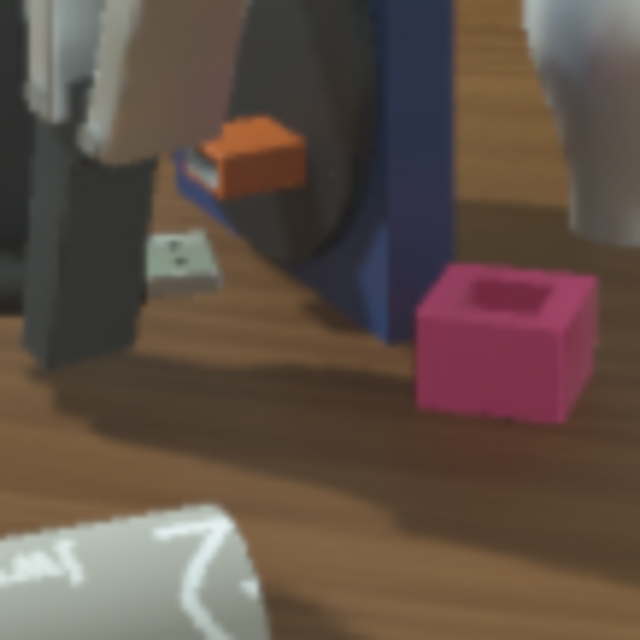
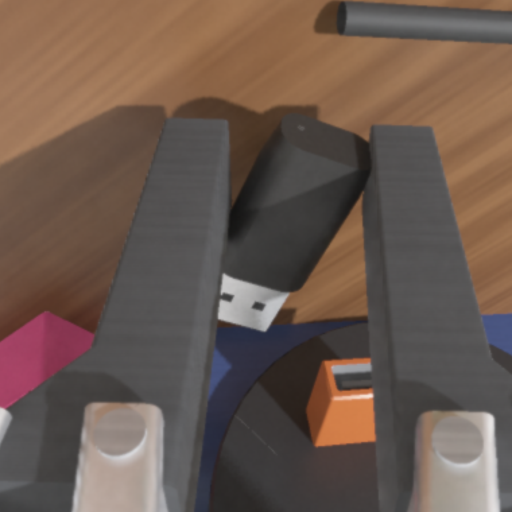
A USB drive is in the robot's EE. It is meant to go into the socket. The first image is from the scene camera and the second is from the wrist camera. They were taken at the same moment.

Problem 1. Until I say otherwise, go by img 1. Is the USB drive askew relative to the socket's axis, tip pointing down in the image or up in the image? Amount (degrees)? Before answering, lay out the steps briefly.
Tip at [211, 262]
30 mm back along its center line: [28, 277]
If it were straight, that would be at [39, 294]
The difference has a component of 19.1 px up in the image
At about 6.28 px/mm, that's 19.1 / 6.28 = 3.0 mm
Its rear end leans asin(3.0 / 30) = 6° that way, so its tip points down in the image
Answer: Down, 6°
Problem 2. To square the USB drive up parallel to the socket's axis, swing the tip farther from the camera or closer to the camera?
Farther
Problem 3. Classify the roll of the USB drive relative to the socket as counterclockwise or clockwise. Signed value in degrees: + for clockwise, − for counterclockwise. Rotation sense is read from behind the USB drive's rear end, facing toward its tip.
12
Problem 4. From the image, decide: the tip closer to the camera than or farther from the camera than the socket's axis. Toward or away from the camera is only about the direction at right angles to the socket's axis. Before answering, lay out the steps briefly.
Img 1: tip at [211, 262], socket at [201, 165]
Img 2: tip at [231, 312], socket at [368, 376]
Let g be the gap along the axis, d the offset away from img 1's camera, and s the offset downward in img 1
s ≈ 16.1 mm
In img 1 it looks 1.1 mm out along the axis: 0.92 g + 0.39 d - 0.01 s = 1.1
In img 2 it looks -24.2 mm across the axis (right is positive): 0.56 d - 0.83 s = -24.2
Solving: g = 9.6 mm, d = -19.4 mm
Answer: Closer
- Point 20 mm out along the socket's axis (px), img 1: [92, 184]
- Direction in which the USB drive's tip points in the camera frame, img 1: [0.98, -0.08, 0.17]
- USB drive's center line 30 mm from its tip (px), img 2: [304, 184]
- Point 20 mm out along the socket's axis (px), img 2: [398, 303]
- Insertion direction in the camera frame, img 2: [-0.18, 0.74, 0.64]
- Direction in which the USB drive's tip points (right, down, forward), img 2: [-0.40, 0.71, 0.58]
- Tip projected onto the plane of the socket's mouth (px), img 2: [225, 346]
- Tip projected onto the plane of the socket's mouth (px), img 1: [264, 252]
